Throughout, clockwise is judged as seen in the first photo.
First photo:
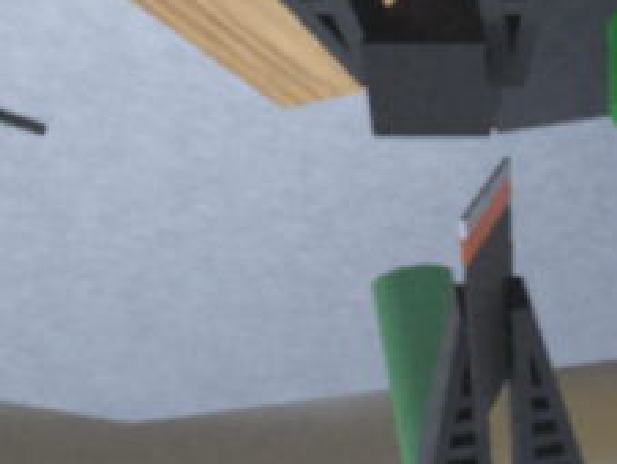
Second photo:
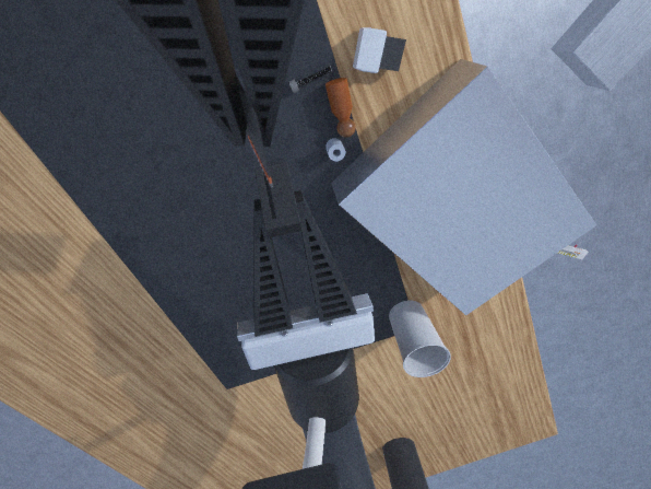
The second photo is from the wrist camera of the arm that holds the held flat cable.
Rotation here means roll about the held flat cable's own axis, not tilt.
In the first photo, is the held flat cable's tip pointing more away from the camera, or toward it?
Toward
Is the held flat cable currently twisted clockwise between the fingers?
Yes
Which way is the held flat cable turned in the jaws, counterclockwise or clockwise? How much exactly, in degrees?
27.0° clockwise
